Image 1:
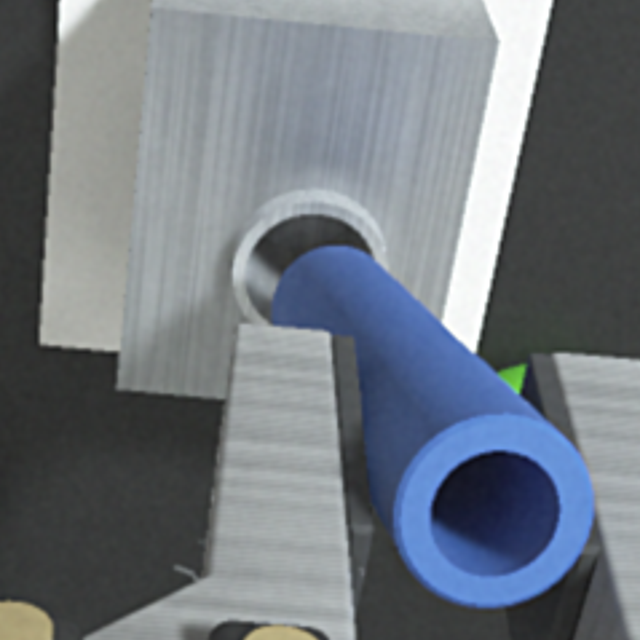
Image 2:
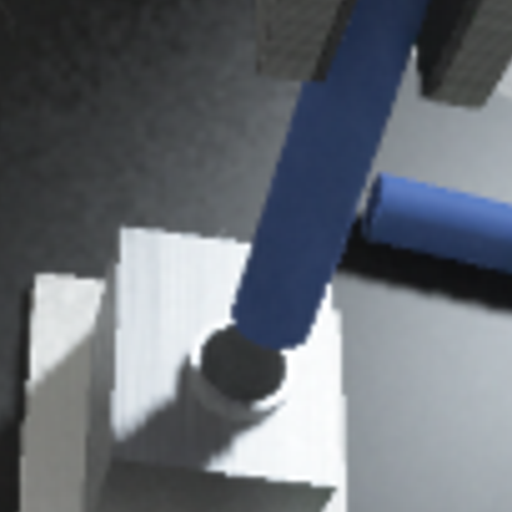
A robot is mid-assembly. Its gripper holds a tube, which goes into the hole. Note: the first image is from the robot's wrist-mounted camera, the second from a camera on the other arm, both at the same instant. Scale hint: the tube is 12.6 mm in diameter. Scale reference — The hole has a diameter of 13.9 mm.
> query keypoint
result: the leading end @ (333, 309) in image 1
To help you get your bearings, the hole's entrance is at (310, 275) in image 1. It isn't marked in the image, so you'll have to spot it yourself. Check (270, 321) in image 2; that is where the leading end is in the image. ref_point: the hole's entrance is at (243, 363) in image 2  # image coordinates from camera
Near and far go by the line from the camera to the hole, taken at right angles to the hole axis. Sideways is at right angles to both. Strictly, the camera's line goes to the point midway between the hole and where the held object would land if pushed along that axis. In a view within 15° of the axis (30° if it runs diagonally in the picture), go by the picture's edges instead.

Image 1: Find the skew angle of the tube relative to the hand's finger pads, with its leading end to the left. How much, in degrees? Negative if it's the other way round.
2

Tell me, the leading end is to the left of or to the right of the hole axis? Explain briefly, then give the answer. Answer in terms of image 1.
Leading end at (333, 309), hole at (310, 275)
Gap along the axis ≈ 10.0 mm
Pushed straight in, it lands at (328, 267)
Its miss has a component of 19.2 px to the right
Scale that way ≈ 9.55 px/mm
Offset = 19.2 / 9.55 = 2.0 mm
So: Right

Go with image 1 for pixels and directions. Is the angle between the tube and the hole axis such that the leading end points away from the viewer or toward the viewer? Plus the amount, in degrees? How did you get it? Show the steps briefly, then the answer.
Leading end at (333, 309)
50 mm back along its center line: (423, 423)
If it were straight, that would be at (367, 588)
The difference has a component of 143.2 px toward the viewer
At about 10.99 px/mm, that's 143.2 / 10.99 = 13.0 mm
Its tail end leans asin(13.0 / 50) = 15° that way, so its leading end points away from the viewer
So: 15° away

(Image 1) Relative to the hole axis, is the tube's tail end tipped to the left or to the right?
Right
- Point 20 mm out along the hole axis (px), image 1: (319, 363)
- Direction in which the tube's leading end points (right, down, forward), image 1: [-0.03, -0.34, 0.94]
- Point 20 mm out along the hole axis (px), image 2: (275, 287)
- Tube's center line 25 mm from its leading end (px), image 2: (317, 183)
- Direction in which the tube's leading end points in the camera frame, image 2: [-0.12, 0.72, 0.68]
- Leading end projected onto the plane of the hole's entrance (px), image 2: (255, 358)

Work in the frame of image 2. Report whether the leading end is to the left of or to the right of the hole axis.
Right
